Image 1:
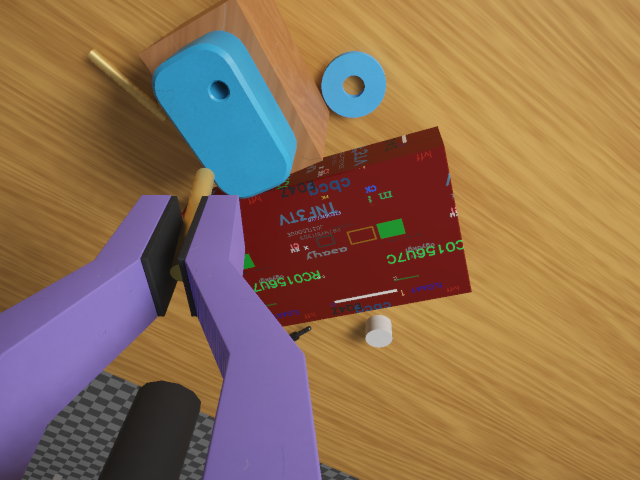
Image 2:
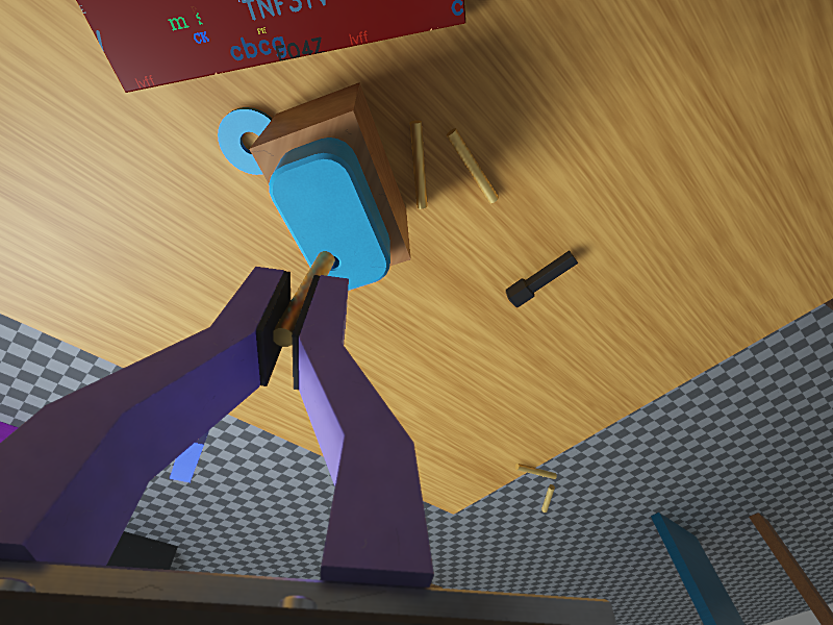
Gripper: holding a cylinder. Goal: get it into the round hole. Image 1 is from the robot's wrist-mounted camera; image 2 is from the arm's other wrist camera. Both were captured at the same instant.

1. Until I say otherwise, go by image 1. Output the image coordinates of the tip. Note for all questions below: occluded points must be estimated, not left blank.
(205, 175)
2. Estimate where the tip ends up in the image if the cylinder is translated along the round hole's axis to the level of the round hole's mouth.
(225, 140)
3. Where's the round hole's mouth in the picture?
(218, 91)
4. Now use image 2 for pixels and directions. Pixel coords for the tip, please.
(326, 259)
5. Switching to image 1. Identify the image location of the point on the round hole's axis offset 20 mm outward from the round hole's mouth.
(202, 112)
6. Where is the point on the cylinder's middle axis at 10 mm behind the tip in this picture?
(201, 193)
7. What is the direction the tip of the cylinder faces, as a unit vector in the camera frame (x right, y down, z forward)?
[-0.07, -0.64, 0.76]
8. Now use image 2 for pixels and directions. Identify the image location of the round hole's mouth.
(331, 263)
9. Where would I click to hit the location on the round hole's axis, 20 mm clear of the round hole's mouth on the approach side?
(326, 290)
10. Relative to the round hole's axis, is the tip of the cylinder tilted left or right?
Right
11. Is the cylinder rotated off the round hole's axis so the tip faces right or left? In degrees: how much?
Right, 8°
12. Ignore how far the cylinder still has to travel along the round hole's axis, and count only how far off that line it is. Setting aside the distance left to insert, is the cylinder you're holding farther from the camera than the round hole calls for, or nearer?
Nearer
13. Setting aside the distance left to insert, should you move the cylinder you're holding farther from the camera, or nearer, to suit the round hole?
Farther
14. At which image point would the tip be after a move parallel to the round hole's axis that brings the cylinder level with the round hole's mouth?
(333, 222)
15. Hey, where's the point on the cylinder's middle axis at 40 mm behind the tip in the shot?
(289, 326)
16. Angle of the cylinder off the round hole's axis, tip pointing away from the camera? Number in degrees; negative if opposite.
2
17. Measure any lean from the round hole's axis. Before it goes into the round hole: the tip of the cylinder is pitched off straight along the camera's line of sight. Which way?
Away from the lens
